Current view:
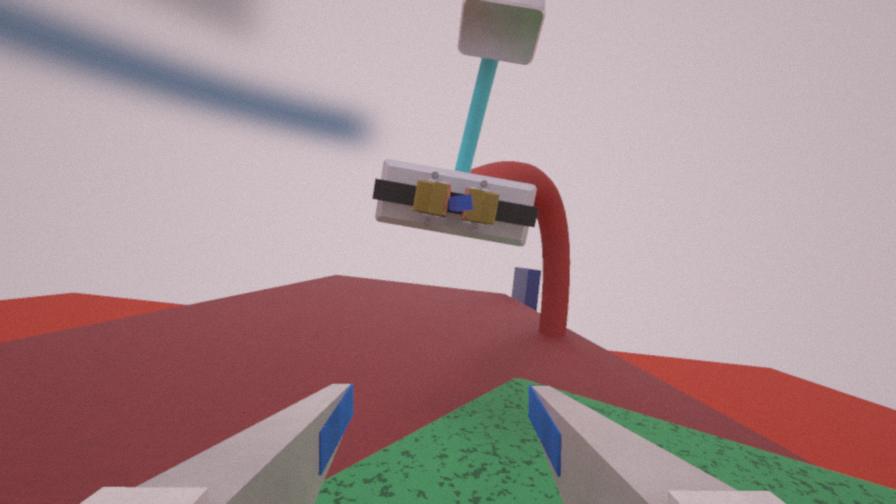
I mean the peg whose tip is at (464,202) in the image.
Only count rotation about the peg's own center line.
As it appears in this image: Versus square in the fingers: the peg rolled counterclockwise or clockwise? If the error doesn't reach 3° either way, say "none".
Counterclockwise
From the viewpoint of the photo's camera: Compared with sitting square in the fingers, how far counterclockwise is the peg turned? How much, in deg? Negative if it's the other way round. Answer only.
16.8
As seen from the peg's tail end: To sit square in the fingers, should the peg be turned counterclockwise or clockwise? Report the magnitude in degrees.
16.8° counterclockwise
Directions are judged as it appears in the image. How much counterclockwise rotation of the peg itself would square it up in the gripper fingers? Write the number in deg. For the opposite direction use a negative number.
-16.8
